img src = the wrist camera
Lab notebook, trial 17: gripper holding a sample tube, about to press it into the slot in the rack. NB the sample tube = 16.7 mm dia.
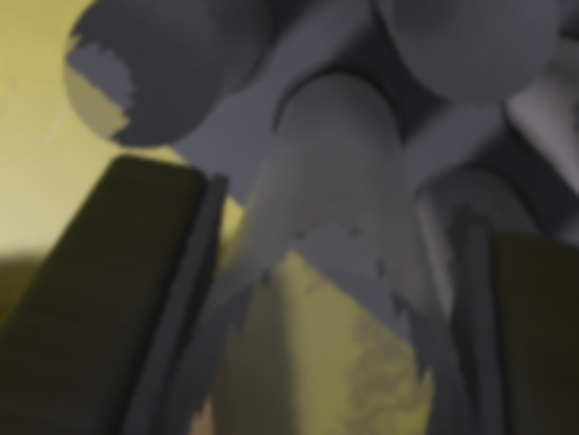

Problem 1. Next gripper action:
It's lined up and straight, so guide it straight in.
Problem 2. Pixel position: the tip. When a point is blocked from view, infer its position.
(337, 132)
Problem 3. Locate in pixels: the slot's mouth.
(339, 129)
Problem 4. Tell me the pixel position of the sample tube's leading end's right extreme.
(389, 132)
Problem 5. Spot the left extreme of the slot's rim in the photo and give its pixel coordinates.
(280, 129)
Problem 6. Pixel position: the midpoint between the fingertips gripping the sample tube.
(327, 318)
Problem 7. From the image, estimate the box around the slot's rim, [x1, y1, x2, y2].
[280, 68, 399, 192]
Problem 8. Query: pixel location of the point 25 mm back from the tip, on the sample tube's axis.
(335, 169)
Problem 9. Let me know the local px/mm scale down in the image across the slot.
7.0
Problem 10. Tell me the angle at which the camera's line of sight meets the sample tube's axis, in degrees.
10
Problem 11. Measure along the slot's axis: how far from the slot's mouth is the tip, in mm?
Hard to tell from nearly end-on: roughly 0 to 7 mm. A look from the side would settle it.
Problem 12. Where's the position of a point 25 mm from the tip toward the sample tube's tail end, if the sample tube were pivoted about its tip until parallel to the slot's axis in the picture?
(334, 169)
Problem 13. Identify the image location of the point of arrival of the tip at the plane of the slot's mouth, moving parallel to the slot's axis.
(338, 129)
